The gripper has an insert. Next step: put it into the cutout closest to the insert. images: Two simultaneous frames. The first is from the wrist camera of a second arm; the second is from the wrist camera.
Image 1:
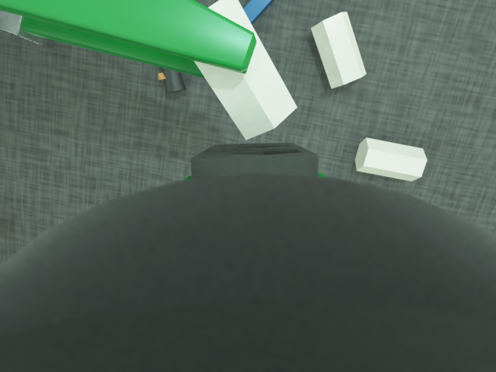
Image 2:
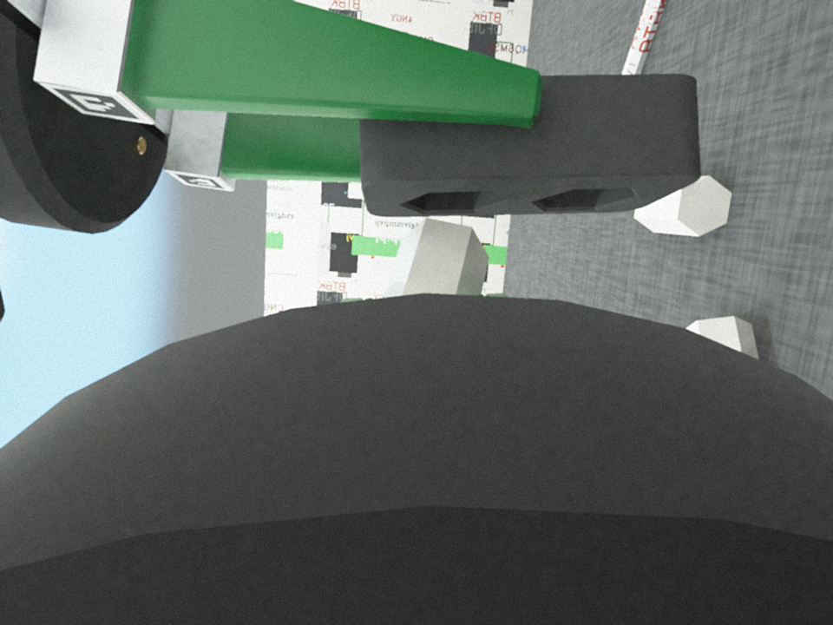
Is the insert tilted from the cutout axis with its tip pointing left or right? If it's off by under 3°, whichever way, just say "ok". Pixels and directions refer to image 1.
Right
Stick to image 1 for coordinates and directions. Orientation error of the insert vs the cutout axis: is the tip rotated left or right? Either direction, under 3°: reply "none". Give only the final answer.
Right
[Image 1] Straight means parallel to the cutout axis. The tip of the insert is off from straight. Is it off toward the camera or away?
away
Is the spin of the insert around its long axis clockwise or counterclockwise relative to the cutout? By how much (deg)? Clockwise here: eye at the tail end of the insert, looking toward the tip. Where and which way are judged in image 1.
Counterclockwise, 3°
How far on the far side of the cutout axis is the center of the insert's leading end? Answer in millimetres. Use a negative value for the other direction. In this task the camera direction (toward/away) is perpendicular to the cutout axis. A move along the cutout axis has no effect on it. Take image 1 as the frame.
-3
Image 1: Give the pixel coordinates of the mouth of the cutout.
x=264, y=151
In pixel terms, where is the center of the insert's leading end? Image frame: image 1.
x=268, y=119
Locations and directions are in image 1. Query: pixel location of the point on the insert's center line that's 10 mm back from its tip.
x=254, y=97
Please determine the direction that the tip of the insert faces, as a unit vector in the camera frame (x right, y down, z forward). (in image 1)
[0.53, 0.75, 0.41]
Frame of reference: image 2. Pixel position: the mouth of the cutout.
x=454, y=203
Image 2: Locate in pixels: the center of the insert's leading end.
x=445, y=248
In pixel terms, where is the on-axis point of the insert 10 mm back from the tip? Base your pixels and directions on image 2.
x=438, y=275
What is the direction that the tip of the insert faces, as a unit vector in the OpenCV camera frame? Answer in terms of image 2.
[0.23, -0.81, 0.53]
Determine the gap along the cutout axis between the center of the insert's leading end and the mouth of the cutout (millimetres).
12 mm
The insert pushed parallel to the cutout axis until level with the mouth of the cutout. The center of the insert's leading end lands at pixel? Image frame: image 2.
x=444, y=205
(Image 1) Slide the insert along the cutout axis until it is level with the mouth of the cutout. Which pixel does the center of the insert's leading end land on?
x=268, y=151
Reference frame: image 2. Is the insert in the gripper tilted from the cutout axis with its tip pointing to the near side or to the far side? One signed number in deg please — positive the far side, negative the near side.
33
